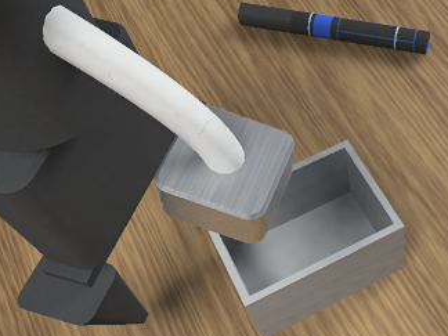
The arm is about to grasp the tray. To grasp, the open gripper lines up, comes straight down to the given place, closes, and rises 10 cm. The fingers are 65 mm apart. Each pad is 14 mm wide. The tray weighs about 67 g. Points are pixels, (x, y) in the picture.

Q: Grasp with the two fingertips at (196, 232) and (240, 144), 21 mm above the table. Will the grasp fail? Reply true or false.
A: true
